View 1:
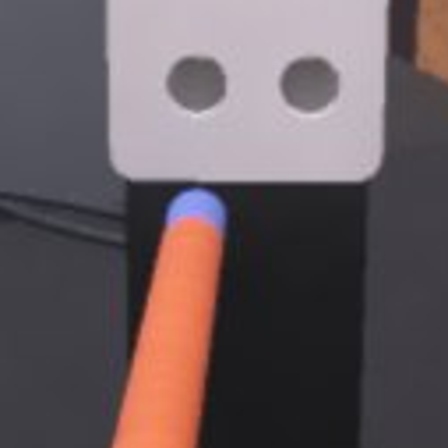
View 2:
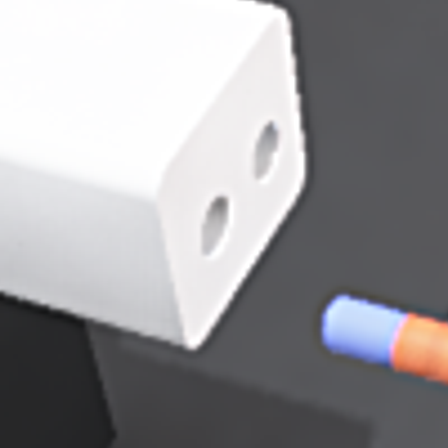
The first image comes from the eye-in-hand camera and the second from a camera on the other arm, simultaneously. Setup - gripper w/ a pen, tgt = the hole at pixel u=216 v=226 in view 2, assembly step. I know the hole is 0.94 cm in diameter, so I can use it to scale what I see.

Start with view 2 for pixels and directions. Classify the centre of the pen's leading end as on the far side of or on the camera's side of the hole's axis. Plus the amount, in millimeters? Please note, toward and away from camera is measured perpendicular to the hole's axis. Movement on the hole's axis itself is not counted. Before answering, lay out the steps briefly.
View 2: leading end at (331, 322), hole at (216, 226)
View 1: leading end at (197, 215), hole at (197, 85)
Let g be the gap along the axis, d the offset away from view 2's camera, and s the offset downward in view 2
s ≈ 9.3 mm
In view 2 it looks 21.0 mm out along the axis: 0.91 g + 0.41 d - 0.01 s = 21.0
In view 1 it looks 2.4 mm across the axis (right is positive): 0.74 d - 0.67 s = 2.4
Solving: g = 17.9 mm, d = 11.7 mm
Answer: 11.7 mm to the far side
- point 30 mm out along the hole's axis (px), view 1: (189, 146)
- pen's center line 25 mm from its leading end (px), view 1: (186, 276)
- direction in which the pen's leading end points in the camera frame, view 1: [0.00, -0.28, 0.96]
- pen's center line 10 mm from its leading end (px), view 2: (388, 338)
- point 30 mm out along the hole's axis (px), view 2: (396, 276)
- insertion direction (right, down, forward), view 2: [-0.91, -0.30, 0.27]
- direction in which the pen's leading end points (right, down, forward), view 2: [-0.90, -0.30, 0.31]
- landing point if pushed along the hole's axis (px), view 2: (230, 293)
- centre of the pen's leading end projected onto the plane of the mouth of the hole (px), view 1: (201, 175)
